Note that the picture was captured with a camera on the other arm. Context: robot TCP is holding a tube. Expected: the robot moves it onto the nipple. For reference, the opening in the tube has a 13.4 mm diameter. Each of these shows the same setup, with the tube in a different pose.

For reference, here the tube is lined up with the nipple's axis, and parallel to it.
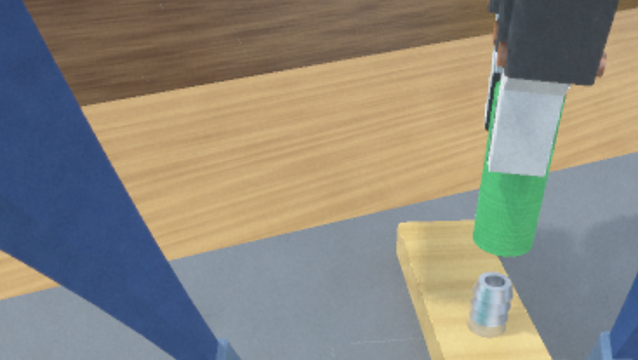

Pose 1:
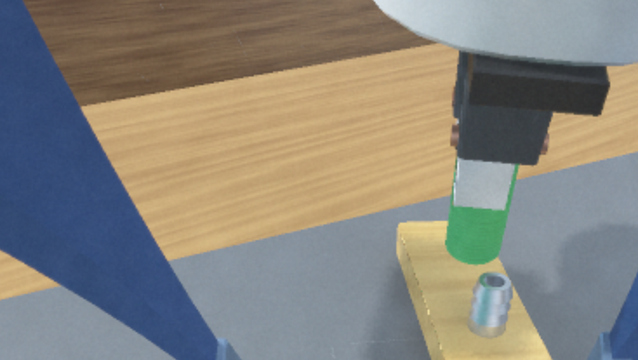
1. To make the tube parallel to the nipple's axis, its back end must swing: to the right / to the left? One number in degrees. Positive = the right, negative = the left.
-1.2
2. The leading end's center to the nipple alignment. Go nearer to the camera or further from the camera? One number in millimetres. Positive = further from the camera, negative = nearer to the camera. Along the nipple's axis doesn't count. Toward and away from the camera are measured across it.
-11.9
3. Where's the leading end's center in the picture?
(472, 245)
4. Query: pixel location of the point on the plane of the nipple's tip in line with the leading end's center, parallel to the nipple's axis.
(471, 256)

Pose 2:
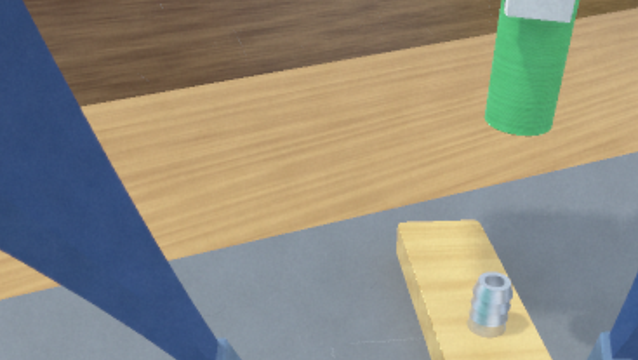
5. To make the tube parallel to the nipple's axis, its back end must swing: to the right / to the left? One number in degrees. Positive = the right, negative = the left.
0.0
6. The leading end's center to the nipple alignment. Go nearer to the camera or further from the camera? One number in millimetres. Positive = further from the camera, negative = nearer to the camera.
-1.9
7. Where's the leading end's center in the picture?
(518, 122)
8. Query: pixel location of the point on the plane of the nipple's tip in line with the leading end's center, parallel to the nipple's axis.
(490, 276)

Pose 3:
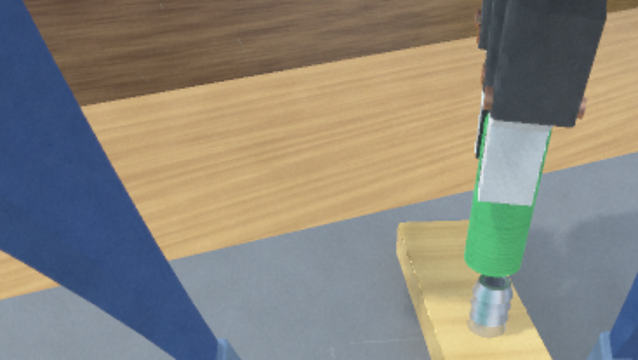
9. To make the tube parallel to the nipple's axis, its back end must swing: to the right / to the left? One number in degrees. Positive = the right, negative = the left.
-0.6
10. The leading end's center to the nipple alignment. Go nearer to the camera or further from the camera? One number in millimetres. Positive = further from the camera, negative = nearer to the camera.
-3.7
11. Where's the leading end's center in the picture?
(492, 260)
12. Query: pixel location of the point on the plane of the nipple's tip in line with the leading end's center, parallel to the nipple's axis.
(489, 273)

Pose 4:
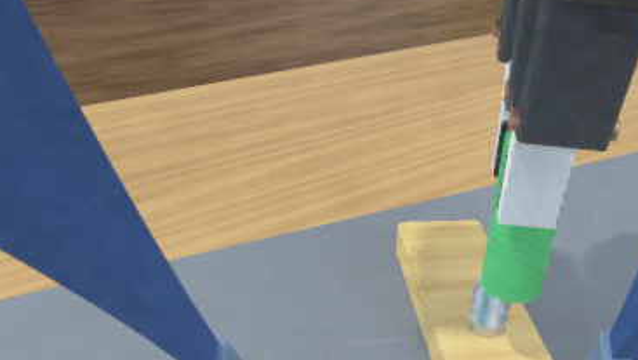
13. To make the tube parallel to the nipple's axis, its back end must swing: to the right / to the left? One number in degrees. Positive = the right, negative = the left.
0.1
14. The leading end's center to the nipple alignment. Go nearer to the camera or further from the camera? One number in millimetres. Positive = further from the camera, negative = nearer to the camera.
9.9
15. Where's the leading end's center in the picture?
(510, 285)
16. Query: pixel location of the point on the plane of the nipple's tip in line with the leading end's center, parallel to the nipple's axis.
(507, 302)
